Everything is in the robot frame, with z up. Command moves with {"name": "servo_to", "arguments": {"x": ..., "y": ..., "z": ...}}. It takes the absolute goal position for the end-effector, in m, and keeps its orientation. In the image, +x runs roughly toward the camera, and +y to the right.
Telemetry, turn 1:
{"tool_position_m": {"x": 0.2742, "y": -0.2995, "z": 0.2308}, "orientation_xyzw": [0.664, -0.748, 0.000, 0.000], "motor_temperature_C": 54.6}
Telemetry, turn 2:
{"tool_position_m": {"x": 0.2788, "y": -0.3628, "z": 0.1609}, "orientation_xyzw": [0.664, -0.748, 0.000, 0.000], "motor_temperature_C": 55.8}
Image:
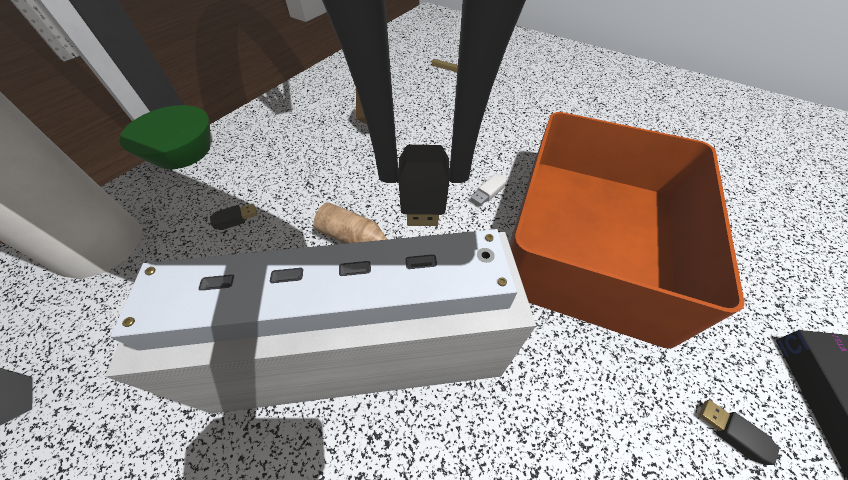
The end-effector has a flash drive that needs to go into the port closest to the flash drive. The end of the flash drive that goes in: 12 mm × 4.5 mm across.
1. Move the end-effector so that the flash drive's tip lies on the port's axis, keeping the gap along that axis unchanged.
{"name": "servo_to", "arguments": {"x": 0.2786, "y": -0.3635, "z": 0.1609}}
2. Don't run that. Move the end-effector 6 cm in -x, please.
{"name": "servo_to", "arguments": {"x": 0.2188, "y": -0.3628, "z": 0.1609}}
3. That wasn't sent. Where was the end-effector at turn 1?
{"x": 0.2742, "y": -0.2995, "z": 0.2308}
